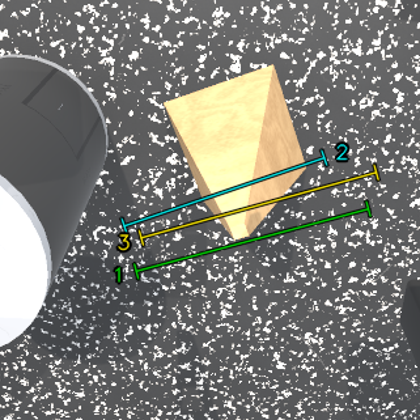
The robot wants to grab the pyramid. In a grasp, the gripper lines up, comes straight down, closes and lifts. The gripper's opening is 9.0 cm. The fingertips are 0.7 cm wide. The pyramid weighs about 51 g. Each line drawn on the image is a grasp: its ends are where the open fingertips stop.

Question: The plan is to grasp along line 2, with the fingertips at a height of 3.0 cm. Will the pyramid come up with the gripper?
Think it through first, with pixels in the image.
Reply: Open fingertips: (124, 226) and (324, 157)
Way in: clear.
The fingers overlap it by 4.1 cm from their tips.
Width at the pads: 3.5 cm
Once gripped, the pads press on it about 15° from head-on.
Weight: about 51 g
Center of mass: (237, 156), 1.1 cm horizontally from the middle of where it's gripped
The pads can hold that.
Answer: Yes
